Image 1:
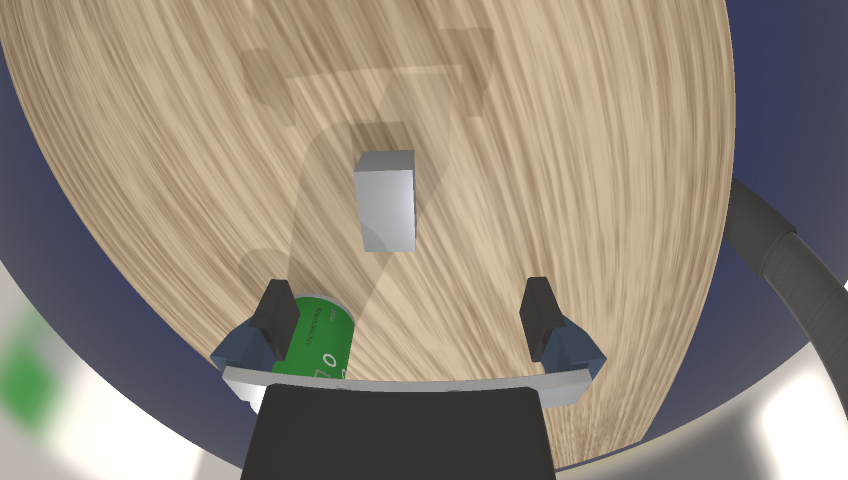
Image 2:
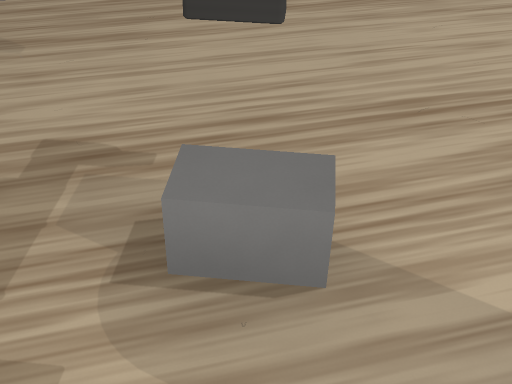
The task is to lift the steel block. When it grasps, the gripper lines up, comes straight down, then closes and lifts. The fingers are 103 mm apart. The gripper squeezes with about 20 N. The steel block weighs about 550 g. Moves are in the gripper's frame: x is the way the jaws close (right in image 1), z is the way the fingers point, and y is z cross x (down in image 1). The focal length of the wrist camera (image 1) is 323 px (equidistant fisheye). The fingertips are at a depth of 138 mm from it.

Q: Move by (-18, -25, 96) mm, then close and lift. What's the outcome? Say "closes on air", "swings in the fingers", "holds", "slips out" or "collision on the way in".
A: holds

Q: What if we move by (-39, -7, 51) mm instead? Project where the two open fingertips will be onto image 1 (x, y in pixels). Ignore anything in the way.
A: (260, 226) and (433, 222)

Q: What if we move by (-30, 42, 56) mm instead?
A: (295, 282) and (446, 282)

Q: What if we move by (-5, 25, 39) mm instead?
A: (316, 281) and (491, 279)

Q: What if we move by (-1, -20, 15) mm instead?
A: (292, 242) and (520, 239)
